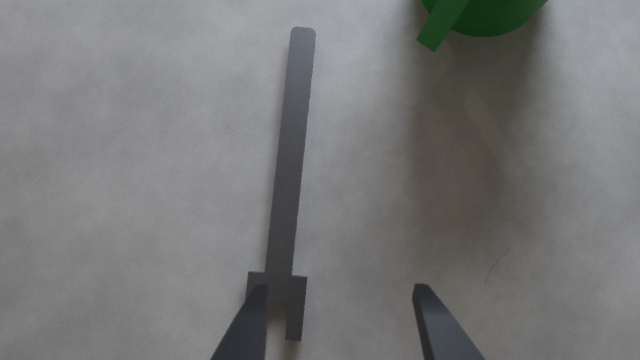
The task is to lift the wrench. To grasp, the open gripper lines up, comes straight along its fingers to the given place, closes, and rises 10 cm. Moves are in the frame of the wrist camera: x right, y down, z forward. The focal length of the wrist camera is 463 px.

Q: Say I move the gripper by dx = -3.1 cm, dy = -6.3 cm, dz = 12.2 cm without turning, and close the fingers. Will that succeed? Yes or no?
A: No

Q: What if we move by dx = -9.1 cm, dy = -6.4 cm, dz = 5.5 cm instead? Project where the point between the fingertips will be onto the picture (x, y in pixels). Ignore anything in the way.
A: (110, 97)

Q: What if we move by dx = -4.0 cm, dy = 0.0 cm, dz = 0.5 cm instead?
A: (205, 286)
